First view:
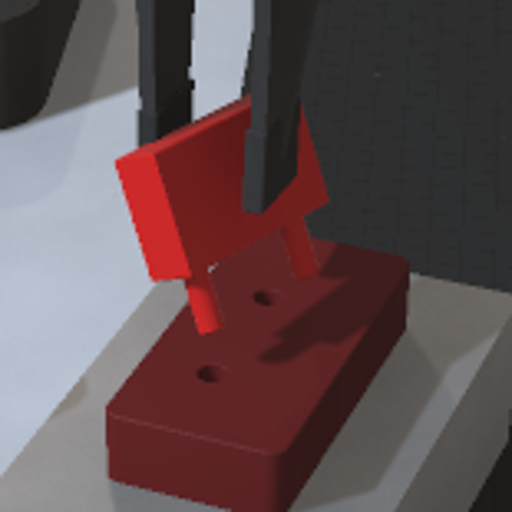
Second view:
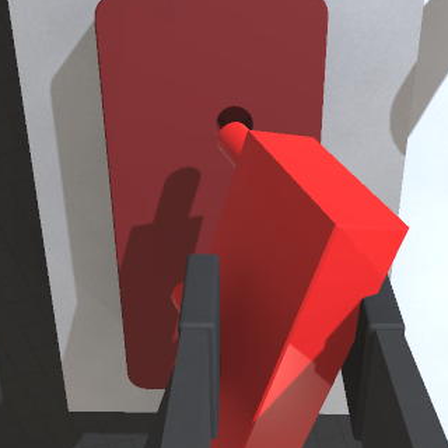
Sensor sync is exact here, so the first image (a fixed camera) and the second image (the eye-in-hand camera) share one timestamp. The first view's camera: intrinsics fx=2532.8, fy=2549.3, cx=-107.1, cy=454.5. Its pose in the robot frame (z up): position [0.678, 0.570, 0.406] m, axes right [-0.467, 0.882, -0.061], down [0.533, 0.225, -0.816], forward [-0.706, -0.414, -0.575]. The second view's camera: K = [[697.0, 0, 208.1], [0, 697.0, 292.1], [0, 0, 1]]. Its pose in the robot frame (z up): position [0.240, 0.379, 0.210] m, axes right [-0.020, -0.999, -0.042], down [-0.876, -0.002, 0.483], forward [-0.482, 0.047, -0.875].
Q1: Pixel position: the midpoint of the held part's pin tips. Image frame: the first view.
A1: (260,303)

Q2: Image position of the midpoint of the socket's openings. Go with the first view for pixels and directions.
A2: (241,334)

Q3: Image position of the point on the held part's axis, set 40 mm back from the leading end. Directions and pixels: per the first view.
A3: (213,145)

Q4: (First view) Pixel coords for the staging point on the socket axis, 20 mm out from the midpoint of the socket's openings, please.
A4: (243,264)

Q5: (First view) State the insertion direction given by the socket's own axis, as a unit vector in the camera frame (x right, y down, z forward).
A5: [0.06, 0.82, 0.58]

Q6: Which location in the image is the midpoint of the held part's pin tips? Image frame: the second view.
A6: (206,219)

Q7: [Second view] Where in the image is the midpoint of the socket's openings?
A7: (234,208)

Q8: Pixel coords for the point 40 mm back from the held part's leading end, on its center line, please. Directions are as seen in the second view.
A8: (292,345)

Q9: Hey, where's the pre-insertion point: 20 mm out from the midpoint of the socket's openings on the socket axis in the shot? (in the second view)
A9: (233,246)

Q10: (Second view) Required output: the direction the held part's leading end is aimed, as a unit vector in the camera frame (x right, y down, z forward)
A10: [-0.36, -0.60, 0.72]

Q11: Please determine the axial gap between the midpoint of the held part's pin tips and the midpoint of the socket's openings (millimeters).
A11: 11.6 mm

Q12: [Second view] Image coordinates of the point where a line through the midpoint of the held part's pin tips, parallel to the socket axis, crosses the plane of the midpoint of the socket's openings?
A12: (208,198)

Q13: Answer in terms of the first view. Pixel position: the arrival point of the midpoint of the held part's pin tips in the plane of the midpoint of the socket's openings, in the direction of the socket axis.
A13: (259,343)

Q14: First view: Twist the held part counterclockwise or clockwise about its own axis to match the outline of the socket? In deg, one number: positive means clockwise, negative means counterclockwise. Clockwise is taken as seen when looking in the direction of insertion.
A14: -15.7

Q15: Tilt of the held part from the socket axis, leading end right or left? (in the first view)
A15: Right

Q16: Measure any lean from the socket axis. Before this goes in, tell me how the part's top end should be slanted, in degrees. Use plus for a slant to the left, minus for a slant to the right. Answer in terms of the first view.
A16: -17.7°

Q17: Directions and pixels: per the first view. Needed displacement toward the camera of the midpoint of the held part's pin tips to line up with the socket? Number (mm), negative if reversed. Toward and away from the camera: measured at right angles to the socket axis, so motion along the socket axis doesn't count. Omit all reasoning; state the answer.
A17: -4.1

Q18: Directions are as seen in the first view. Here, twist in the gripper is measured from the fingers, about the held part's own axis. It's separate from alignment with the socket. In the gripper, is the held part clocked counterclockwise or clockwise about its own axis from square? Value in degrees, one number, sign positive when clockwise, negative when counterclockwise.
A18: 18.0

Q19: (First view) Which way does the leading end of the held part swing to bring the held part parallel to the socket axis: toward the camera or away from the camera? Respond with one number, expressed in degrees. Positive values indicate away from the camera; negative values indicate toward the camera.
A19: 19.0

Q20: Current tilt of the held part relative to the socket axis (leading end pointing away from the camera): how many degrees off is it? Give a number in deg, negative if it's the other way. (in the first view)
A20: -19.0

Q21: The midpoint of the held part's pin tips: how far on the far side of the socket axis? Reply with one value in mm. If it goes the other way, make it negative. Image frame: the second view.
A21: -1.8

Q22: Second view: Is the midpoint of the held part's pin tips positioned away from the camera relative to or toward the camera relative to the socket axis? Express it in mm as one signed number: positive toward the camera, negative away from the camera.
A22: 1.8
